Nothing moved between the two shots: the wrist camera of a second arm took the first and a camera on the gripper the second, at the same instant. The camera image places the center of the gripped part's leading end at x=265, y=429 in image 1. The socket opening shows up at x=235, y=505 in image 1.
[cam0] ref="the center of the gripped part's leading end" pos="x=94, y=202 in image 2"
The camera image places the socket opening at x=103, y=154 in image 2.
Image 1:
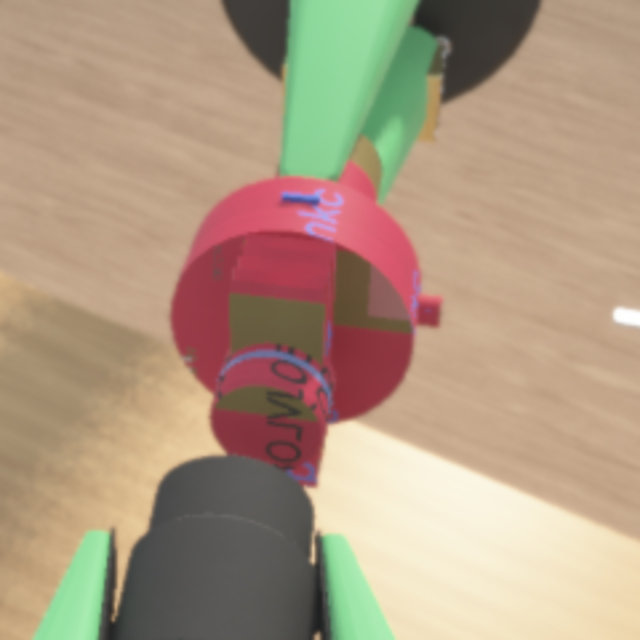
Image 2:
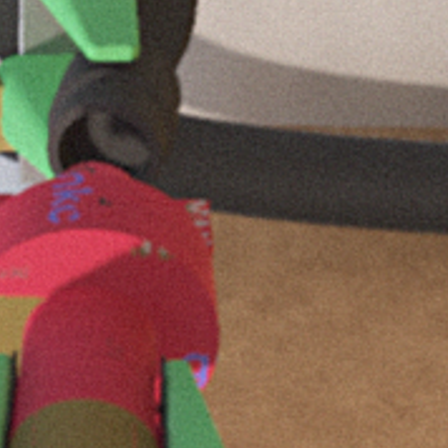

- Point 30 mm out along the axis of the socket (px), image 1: x=262, y=338
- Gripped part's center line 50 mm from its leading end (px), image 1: x=316, y=225
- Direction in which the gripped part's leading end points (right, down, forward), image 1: [-0.21, 0.51, -0.83]
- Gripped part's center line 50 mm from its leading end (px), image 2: x=85, y=410
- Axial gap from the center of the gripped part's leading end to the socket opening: 13.2 mm
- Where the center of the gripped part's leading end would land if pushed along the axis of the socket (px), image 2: x=104, y=167
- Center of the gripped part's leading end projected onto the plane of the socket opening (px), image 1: x=253, y=508
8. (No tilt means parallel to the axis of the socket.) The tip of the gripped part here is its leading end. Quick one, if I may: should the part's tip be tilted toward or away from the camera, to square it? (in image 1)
Away
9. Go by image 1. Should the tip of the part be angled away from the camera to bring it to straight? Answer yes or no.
yes
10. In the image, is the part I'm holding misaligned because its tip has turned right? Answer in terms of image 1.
No
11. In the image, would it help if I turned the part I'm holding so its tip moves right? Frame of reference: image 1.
Yes
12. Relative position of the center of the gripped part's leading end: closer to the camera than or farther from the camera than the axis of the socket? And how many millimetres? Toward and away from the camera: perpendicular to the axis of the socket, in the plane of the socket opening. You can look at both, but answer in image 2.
Farther, 2.3 mm
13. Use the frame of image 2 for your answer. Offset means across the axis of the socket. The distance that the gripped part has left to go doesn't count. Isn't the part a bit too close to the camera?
No
